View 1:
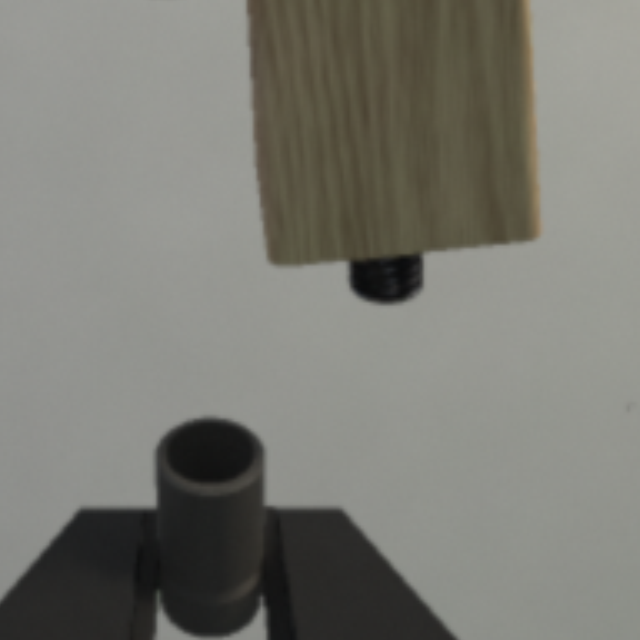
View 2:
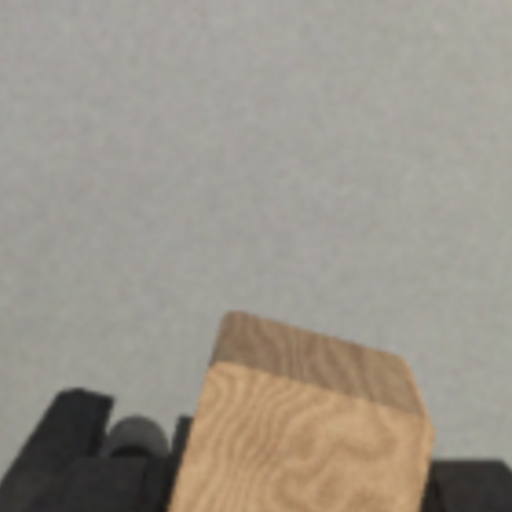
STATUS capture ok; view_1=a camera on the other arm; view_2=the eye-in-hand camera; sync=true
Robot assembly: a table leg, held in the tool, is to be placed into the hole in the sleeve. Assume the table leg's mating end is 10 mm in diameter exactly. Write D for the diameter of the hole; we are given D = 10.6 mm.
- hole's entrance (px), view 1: (210,451)
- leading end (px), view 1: (386,284)
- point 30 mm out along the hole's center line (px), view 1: (209,222)
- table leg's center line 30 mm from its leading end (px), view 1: (375,69)
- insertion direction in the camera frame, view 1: [0.01, 0.93, 0.36]
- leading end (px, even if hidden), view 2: (292,416)
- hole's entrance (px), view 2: (130,475)
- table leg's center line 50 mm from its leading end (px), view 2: (293,487)
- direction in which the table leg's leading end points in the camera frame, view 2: [0.00, 0.18, 0.98]
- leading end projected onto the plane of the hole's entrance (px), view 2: (284,405)
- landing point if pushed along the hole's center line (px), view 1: (380,359)
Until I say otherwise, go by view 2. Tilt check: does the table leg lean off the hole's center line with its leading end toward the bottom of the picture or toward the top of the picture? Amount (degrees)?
0°
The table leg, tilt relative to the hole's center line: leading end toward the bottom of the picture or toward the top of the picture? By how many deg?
0°
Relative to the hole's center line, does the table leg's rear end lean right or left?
left
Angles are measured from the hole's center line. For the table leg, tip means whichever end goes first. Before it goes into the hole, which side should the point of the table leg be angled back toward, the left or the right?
It should be angled back toward the left.
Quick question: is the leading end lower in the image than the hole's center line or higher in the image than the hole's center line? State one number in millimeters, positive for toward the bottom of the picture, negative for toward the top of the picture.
-11.3
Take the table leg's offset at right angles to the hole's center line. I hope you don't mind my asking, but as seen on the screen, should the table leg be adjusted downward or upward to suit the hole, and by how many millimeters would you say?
Downward, 11.3 mm
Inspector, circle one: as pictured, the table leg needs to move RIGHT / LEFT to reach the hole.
Left
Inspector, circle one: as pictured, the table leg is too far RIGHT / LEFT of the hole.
Right
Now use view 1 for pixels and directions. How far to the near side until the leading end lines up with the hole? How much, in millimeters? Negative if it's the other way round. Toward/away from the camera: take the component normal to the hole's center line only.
20.7
